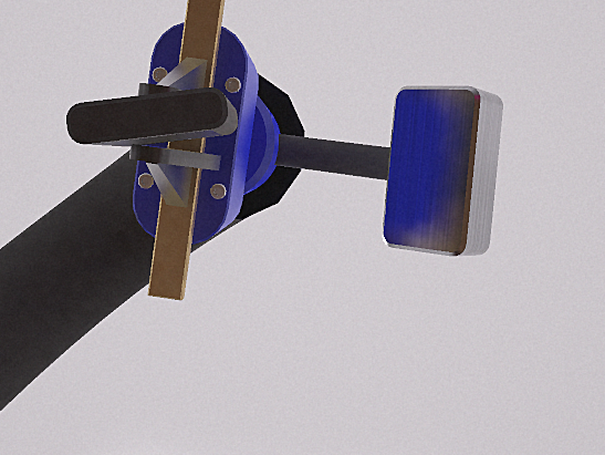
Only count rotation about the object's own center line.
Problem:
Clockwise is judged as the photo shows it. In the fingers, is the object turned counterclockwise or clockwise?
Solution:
Counterclockwise
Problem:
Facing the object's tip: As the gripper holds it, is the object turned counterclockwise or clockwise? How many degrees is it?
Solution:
Counterclockwise, 15°
